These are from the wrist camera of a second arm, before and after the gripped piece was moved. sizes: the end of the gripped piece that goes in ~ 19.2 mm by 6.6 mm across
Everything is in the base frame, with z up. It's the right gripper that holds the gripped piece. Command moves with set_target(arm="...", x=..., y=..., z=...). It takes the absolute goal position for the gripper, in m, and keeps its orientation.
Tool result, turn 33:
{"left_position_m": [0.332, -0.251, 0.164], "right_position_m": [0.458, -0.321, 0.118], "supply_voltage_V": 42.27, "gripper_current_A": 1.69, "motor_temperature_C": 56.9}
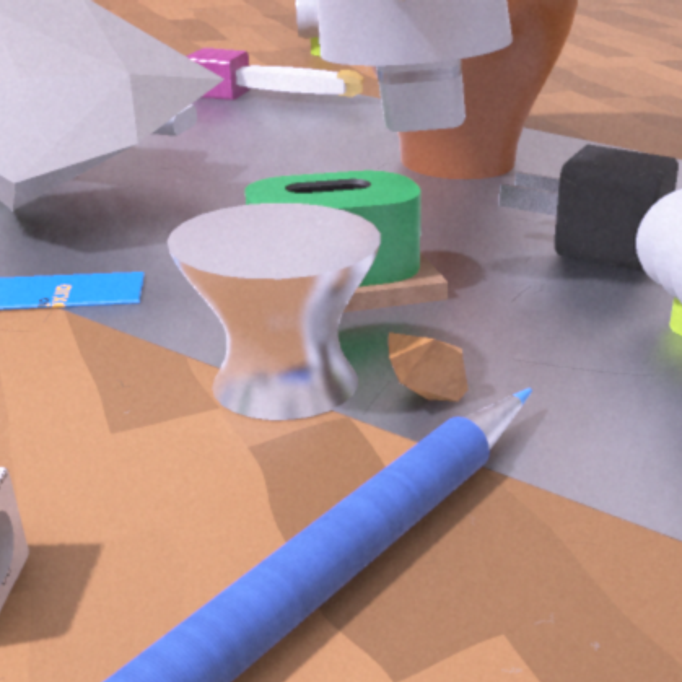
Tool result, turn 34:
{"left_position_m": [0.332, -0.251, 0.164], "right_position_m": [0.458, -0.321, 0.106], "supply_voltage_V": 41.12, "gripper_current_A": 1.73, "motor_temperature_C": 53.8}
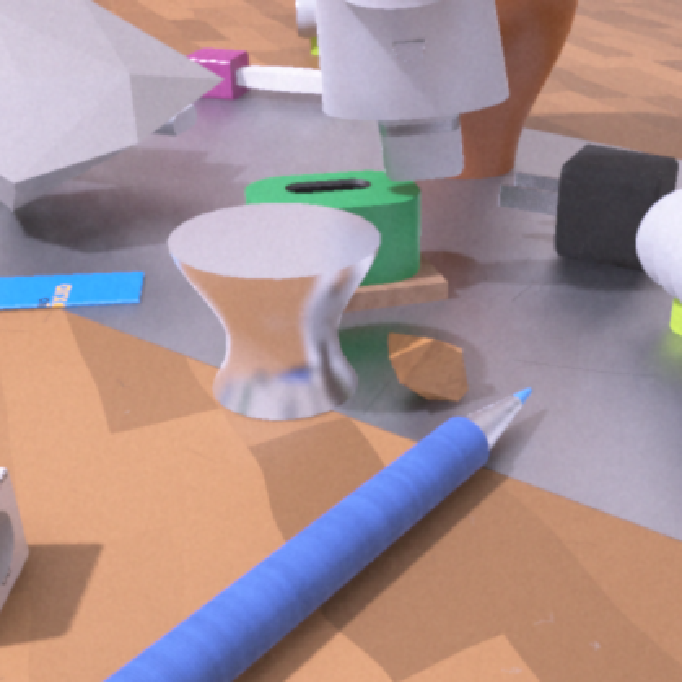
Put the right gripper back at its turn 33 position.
set_target(arm="right", x=0.458, y=-0.321, z=0.118)
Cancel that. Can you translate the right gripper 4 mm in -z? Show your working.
Now at [0.458, -0.321, 0.106]
Move by [0.000, 0.000, -0.004]
x: 0.458 + 0.000 = 0.458
y: -0.321 + 0.000 = -0.321
z: 0.106 - 0.004 = 0.102
Answer: set_target(arm="right", x=0.458, y=-0.321, z=0.102)
